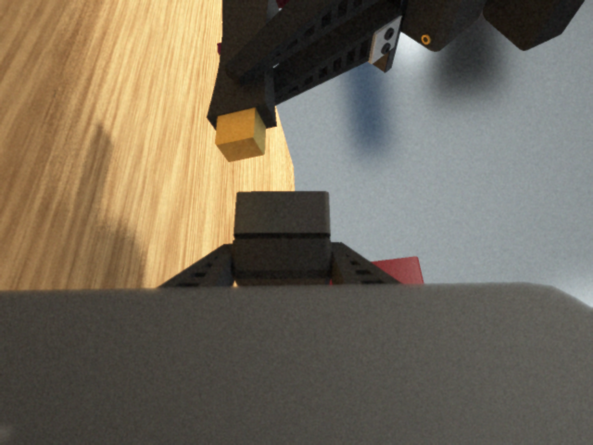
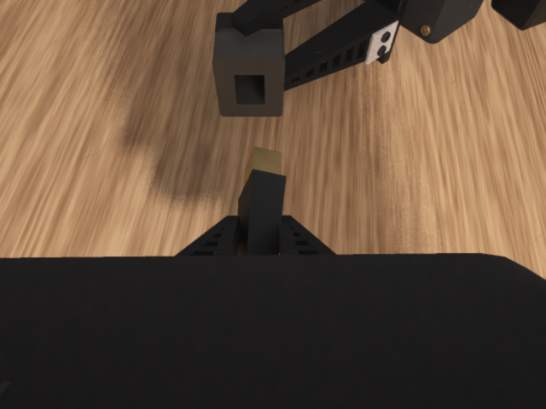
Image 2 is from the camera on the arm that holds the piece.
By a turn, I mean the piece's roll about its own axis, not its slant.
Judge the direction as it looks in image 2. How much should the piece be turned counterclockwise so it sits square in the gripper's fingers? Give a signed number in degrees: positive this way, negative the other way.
16
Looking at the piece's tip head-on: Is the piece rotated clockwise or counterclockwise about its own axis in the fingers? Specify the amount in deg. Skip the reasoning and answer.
16° counterclockwise
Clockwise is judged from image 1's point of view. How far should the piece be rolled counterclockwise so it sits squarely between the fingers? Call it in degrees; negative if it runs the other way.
-16
